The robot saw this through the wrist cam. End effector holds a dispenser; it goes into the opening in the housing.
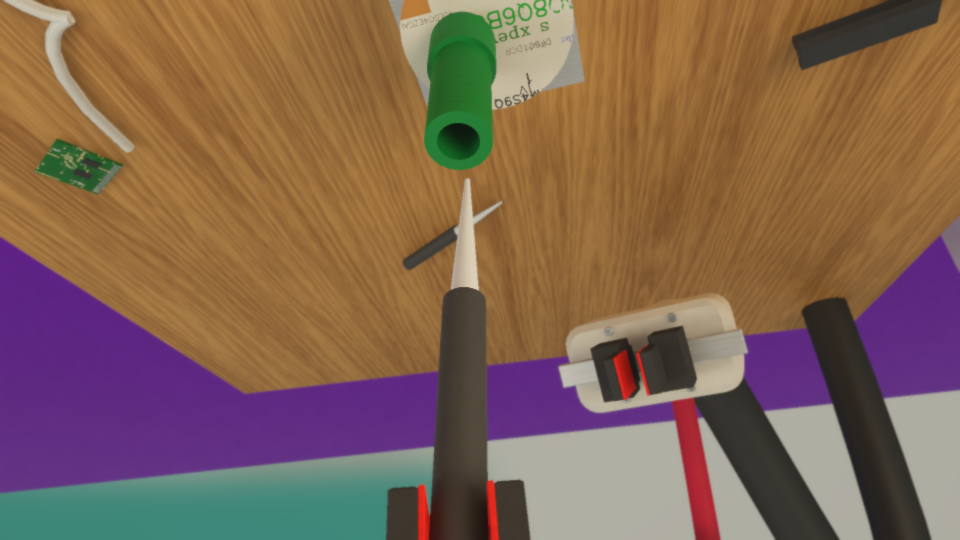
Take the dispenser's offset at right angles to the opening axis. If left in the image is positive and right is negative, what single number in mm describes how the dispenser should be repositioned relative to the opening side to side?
+3.1 mm

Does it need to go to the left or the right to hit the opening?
left

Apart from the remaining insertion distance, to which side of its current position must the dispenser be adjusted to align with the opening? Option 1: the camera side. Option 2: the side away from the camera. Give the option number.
2

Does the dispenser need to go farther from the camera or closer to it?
Farther from the camera, by 1.1 mm.

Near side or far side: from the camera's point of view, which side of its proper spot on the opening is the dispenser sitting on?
Near side
